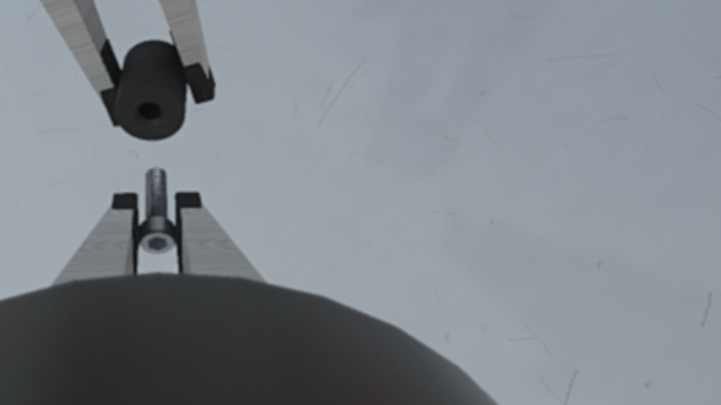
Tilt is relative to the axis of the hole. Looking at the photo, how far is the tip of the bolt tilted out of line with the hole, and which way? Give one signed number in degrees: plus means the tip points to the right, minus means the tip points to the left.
-5°
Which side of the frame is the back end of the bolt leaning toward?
Right
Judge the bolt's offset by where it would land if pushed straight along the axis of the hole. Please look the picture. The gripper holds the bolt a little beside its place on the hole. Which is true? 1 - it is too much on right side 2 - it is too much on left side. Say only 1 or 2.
1
